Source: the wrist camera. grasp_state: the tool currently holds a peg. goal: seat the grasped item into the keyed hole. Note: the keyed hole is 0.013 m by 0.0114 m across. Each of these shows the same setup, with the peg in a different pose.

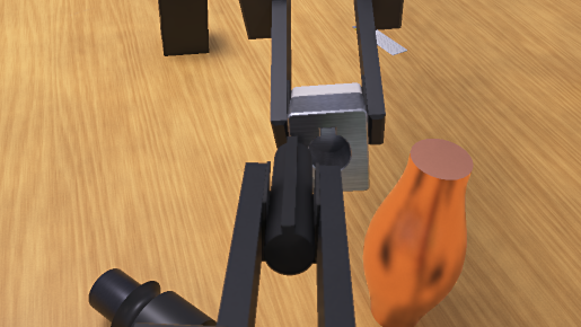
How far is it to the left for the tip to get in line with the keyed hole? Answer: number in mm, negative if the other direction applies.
-9.6

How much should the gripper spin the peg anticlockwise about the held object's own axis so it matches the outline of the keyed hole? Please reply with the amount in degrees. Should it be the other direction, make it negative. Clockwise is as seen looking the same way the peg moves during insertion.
3

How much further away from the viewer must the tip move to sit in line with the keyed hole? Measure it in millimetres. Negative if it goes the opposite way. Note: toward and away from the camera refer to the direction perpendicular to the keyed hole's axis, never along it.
-0.7
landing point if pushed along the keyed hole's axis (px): (293, 154)
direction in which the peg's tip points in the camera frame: [0.03, -0.36, 0.93]
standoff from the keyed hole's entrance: 2.9 mm

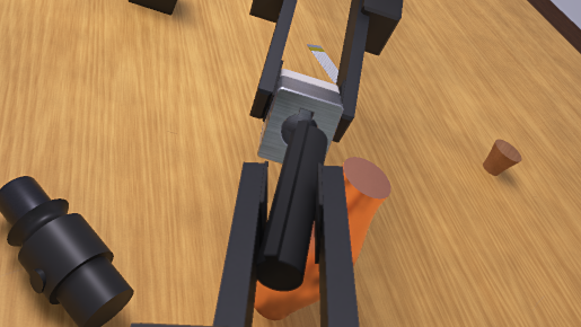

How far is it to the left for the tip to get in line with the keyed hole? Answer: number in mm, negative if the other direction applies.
2.5

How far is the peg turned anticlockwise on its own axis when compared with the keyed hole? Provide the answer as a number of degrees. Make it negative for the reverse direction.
30

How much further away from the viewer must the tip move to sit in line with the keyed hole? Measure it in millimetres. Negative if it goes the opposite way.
7.4
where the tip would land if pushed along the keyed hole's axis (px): (307, 109)
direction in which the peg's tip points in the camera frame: [0.17, -0.60, 0.78]
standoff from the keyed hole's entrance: 25.1 mm

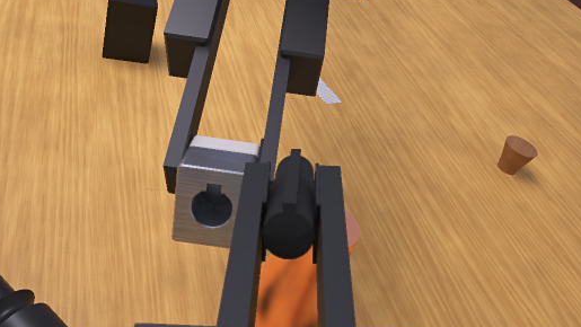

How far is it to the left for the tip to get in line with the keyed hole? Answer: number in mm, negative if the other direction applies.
20.2

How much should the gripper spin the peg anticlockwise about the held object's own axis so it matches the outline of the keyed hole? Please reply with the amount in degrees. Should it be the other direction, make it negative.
-6

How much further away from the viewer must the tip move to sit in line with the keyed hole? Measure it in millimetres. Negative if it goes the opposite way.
16.4
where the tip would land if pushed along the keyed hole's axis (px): (295, 170)
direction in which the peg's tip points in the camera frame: [0.04, -0.18, 0.98]
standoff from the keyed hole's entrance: 1.7 mm

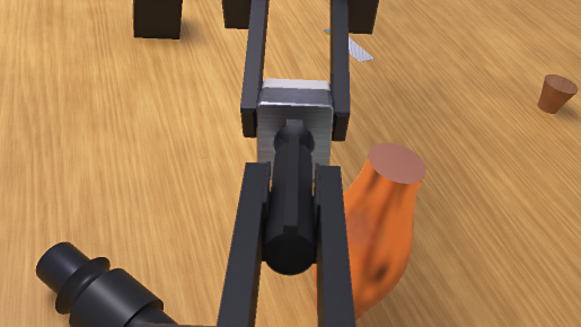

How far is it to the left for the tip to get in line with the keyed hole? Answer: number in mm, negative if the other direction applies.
0.0

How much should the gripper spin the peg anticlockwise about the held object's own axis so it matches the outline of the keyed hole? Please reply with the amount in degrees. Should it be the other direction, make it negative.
0

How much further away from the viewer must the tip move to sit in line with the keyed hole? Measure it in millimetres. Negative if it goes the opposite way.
0.0
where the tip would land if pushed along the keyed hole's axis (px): (293, 144)
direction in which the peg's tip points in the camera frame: [0.03, -0.36, 0.93]
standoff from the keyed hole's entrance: 9.6 mm

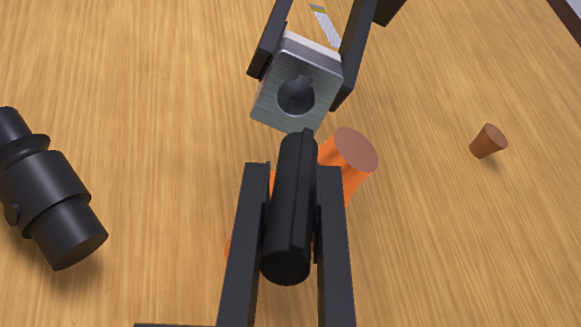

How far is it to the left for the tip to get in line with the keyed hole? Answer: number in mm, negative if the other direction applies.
1.8

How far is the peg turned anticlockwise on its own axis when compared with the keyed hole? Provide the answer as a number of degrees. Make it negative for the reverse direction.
1

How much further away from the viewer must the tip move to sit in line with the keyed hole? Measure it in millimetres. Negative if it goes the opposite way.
-4.6
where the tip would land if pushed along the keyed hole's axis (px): (301, 112)
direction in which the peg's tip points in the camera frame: [0.08, -0.51, 0.86]
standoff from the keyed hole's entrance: 23.0 mm

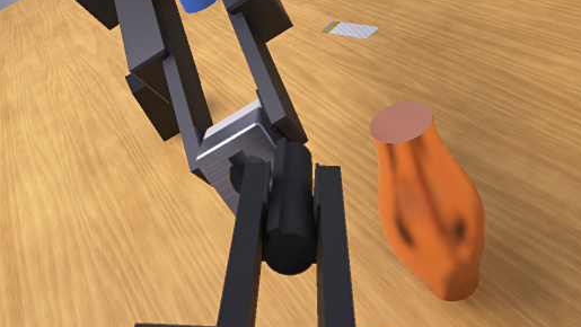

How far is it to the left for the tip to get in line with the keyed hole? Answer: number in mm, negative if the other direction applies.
11.2

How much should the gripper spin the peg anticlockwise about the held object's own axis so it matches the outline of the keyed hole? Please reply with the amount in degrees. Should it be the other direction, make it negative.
3

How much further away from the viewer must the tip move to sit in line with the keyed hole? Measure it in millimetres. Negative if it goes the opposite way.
6.2
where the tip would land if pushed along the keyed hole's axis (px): (293, 157)
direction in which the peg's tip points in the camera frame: [0.03, -0.36, 0.93]
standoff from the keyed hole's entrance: 1.1 mm

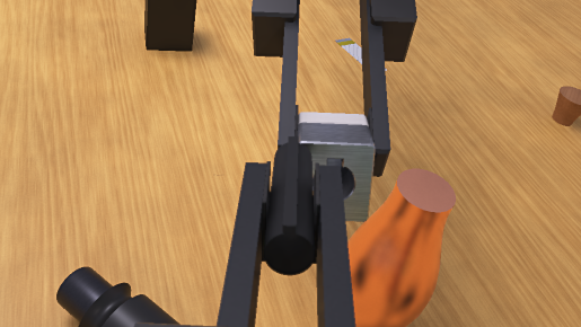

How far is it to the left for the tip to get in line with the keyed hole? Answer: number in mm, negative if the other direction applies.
-10.6

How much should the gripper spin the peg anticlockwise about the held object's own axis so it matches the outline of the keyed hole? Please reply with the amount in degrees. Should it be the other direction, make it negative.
-1

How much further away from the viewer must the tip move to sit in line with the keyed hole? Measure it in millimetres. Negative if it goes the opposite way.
9.0
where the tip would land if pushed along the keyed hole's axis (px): (293, 155)
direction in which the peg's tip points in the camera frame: [0.03, -0.36, 0.93]
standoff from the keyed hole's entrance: 2.4 mm

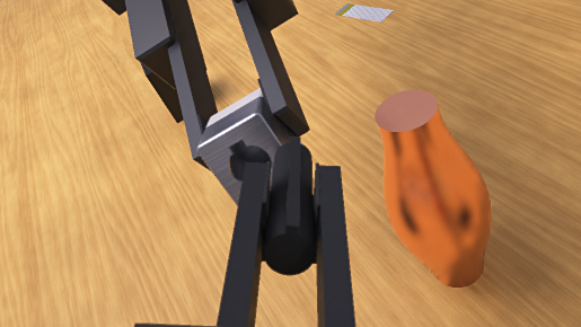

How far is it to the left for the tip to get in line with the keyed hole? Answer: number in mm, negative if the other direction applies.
11.2

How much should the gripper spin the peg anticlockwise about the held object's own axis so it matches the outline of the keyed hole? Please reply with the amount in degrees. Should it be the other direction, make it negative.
38

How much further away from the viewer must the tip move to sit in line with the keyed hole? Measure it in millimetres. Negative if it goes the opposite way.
5.2
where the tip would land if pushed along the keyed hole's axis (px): (293, 153)
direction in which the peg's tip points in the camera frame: [0.03, -0.36, 0.93]
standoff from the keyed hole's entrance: 3.6 mm
